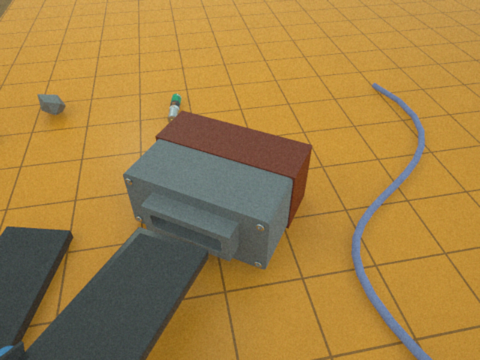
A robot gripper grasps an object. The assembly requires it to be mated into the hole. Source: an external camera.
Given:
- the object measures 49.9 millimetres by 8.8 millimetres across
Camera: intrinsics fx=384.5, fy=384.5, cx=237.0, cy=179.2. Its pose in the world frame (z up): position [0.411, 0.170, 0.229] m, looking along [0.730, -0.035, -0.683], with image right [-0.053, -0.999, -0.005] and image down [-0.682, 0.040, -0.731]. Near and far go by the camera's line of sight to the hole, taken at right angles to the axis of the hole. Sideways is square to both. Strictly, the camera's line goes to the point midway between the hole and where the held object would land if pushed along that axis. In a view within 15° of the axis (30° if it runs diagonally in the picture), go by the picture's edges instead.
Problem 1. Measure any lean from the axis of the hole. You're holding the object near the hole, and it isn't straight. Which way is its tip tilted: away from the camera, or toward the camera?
away

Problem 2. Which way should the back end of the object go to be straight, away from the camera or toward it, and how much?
Away from the camera, 9 degrees.

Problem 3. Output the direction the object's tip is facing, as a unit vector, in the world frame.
[0.90, -0.41, -0.15]

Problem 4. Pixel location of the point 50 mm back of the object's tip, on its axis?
(126,303)

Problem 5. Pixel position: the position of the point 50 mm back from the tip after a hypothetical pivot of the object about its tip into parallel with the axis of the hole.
(124,308)

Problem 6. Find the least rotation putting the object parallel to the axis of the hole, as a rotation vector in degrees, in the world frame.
[-4, -7, -3]

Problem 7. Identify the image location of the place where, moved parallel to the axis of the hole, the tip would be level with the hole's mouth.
(183,228)

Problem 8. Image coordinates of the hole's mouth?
(184,233)

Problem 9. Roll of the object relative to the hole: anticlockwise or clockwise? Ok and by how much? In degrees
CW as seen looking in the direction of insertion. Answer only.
0°

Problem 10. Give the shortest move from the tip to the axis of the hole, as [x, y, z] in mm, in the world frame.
[-0.4, -0.7, -4.8]

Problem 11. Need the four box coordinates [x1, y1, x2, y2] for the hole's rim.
[149, 214, 221, 253]

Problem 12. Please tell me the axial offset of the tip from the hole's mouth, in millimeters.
12.4 mm

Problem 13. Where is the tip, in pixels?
(173,242)
